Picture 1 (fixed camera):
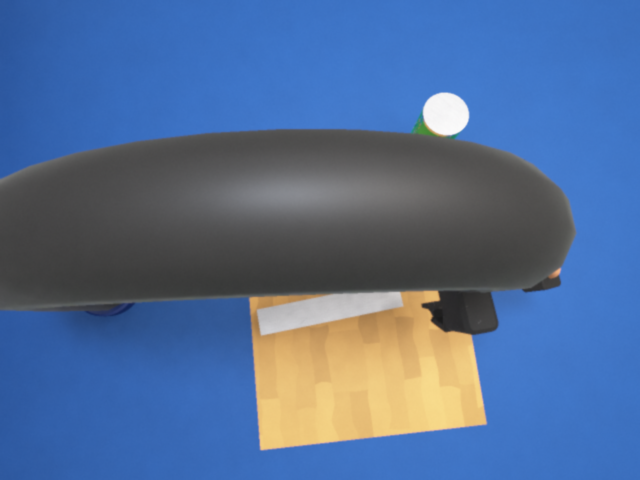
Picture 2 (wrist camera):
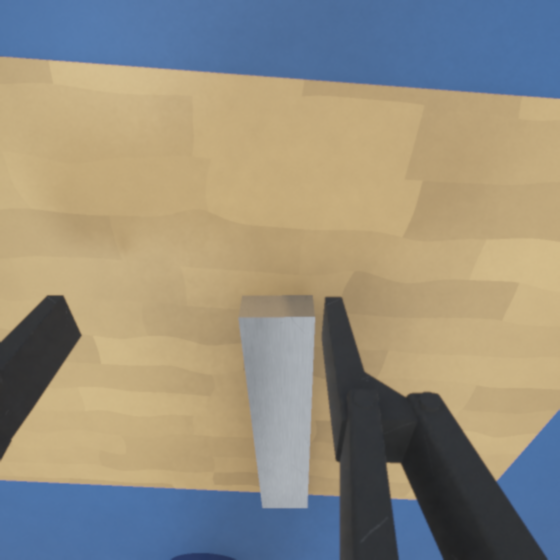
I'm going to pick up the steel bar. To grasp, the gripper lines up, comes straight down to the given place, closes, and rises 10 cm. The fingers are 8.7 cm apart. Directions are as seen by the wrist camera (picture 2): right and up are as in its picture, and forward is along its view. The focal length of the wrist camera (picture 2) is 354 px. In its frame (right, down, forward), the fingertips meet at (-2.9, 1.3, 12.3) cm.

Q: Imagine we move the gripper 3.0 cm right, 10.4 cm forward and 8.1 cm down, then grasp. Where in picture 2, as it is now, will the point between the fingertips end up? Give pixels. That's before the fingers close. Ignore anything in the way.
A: (281, 426)

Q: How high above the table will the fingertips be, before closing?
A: 0.9 cm

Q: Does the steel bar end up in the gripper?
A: Yes

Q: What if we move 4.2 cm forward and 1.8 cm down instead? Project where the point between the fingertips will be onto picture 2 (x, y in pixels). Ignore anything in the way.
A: (218, 346)

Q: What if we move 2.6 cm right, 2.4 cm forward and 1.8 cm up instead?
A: (272, 267)
